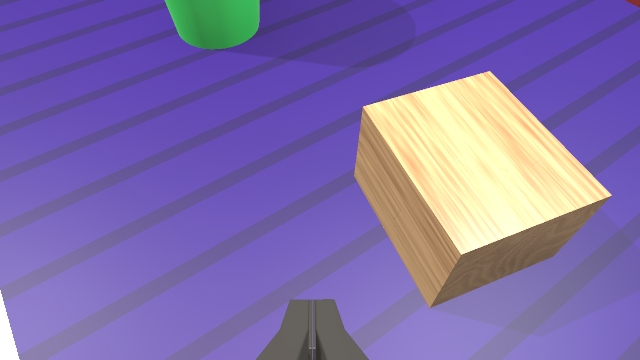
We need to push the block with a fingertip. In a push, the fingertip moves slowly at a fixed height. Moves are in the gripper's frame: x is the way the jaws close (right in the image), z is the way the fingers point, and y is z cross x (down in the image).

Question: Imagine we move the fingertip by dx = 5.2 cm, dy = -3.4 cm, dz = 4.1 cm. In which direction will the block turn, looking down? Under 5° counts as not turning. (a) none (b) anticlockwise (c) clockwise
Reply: a

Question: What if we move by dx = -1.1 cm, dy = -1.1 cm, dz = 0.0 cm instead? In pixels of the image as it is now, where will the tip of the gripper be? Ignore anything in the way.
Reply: (278, 289)

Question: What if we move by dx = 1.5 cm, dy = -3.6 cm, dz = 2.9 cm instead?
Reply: (354, 188)

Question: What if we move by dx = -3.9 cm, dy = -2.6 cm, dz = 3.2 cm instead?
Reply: (208, 213)

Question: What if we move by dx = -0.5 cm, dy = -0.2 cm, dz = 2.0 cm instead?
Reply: (298, 285)

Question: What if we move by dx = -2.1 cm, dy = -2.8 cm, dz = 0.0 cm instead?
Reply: (244, 237)
